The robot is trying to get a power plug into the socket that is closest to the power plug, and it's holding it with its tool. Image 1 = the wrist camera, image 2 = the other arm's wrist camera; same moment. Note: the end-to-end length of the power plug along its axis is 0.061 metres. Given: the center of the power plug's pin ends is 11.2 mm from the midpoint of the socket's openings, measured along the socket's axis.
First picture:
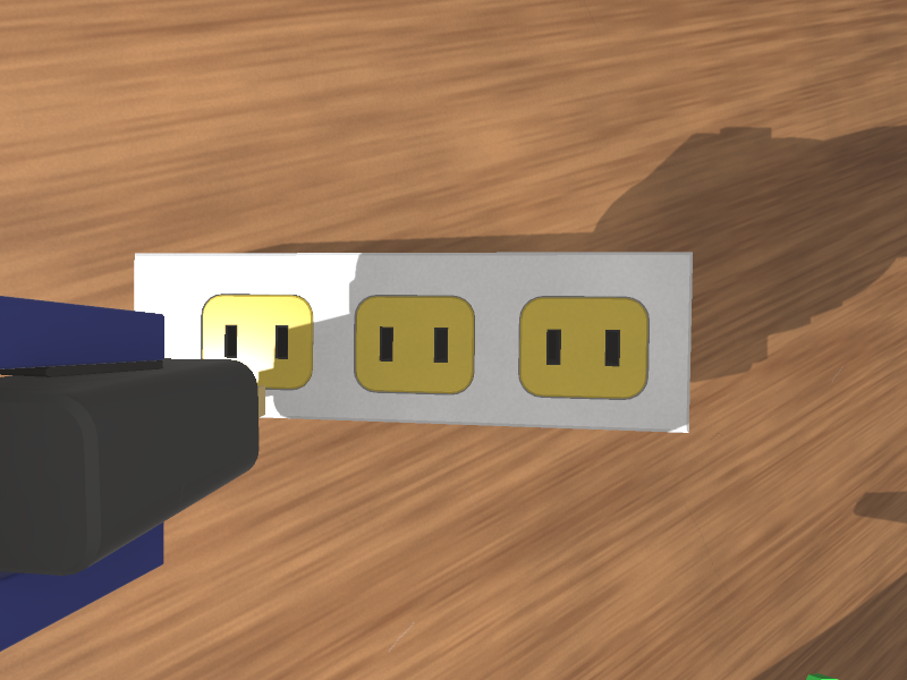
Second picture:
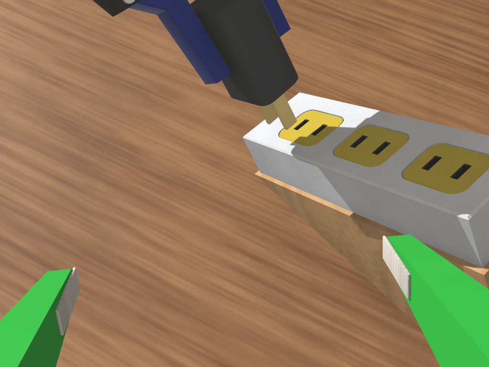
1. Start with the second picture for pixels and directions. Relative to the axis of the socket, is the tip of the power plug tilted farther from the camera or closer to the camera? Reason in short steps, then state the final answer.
If it were straight, the power plug would be seen about 62° from end-on
It's seen about 61° from end-on
Its back end leans 62 - 61 = 1° closer to the camera, so its tip points farther from the camera
So: Farther
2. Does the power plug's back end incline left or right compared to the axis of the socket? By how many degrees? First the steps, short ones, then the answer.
Tip at (282, 123)
50 mm back along its center line: (231, 23)
If it were straight, that would be at (235, 19)
The difference has a component of 5.0 px left
At about 2.57 px/mm, that's 5.0 / 2.57 = 1.9 mm
Its back end leans asin(1.9 / 50) = 2° that way, so its tip points right
So: Left, 2°
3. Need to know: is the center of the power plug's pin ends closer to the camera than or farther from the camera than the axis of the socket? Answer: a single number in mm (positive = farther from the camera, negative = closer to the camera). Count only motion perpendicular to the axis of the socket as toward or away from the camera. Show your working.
The second picture: tip at (282, 123), socket at (310, 127)
The first picture: tip at (235, 399), socket at (256, 341)
Let g be the gap along the axis, d the offset away from the second picture's camera, and s the offset to the right in the second picture
s ≈ -10.4 mm
In the second picture it looks 6.5 mm out along the axis: 0.87 g + 0.49 d + 0.01 s = 6.5
In the first picture it looks 12.4 mm across the axis (down is positive): -0.53 d - 0.85 s = 12.4
Solving: g = 11.4 mm, d = -6.7 mm
So: -6.7
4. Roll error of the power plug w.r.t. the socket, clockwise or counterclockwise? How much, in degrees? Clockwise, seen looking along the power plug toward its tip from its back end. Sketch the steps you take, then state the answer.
Across its tip, its midline runs from (277, 127) to (287, 118)
Matched to the socket, that would run from (277, 127) to (287, 118)
So it's rolled about 0°
So: 0°
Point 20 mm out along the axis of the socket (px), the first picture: (210, 343)
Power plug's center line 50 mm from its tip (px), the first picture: (55, 459)
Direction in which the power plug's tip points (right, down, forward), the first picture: [0.13, -0.06, 0.99]
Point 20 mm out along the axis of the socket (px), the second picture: (294, 90)
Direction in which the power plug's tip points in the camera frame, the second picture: [0.43, 0.72, 0.54]
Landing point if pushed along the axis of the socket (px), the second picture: (291, 143)
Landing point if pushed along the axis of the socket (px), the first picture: (258, 393)
